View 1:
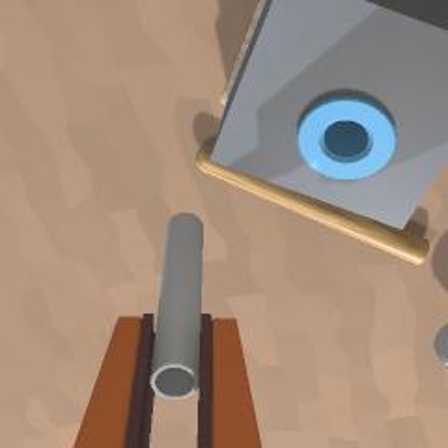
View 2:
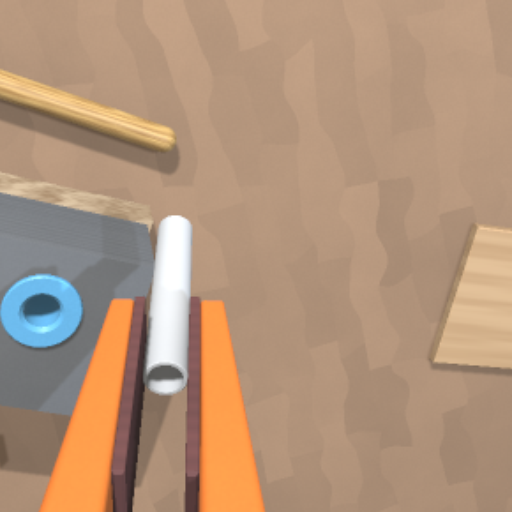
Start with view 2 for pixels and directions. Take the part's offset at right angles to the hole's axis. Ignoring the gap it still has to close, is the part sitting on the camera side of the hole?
Yes

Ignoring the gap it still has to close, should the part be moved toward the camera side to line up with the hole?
No

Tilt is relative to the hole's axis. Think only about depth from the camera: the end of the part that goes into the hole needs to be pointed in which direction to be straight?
Away from the camera

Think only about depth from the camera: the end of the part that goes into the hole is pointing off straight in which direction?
Toward the camera

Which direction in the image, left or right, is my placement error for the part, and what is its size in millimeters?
Right, 36.2 mm

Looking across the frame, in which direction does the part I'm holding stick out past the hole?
To the right.

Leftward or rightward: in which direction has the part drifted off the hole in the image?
Rightward

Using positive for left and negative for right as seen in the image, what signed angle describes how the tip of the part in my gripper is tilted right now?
-9.5°
